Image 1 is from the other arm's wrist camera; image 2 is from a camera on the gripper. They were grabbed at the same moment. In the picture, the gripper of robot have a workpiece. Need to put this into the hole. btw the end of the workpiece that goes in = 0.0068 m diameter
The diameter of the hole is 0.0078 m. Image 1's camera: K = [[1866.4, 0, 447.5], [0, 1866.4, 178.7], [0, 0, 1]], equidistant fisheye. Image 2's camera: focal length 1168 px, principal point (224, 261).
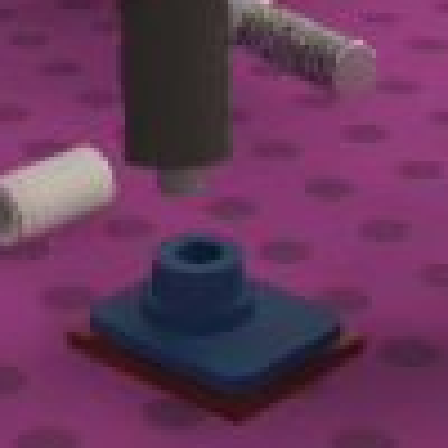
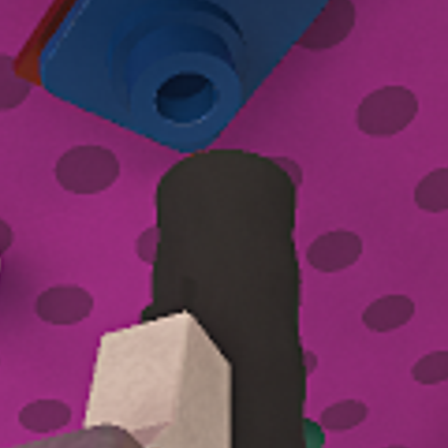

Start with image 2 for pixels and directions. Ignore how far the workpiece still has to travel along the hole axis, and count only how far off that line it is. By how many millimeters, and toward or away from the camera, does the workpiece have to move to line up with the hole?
3 mm toward the camera.
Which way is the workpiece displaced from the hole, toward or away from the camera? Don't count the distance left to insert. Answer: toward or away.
away
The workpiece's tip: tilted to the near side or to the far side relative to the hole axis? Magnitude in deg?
2.4° to the near side
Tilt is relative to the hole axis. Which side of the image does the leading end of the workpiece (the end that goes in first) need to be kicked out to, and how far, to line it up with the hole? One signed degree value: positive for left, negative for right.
10.3°
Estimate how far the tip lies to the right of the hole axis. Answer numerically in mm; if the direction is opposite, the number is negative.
3
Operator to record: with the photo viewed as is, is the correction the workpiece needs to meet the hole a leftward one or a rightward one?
Leftward
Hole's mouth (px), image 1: (197, 252)
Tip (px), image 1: (180, 190)
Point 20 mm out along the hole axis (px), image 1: (198, 131)
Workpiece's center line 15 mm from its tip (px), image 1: (175, 92)
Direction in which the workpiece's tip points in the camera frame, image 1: [0.02, 0.97, 0.24]
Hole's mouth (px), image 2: (186, 99)
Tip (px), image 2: (225, 169)
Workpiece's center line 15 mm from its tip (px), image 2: (226, 262)
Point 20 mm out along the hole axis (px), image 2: (212, 204)
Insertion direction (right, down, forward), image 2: [-0.17, -0.69, 0.70]
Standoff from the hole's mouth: 11 mm
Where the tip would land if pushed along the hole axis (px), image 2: (210, 111)
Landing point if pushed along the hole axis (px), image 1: (180, 259)
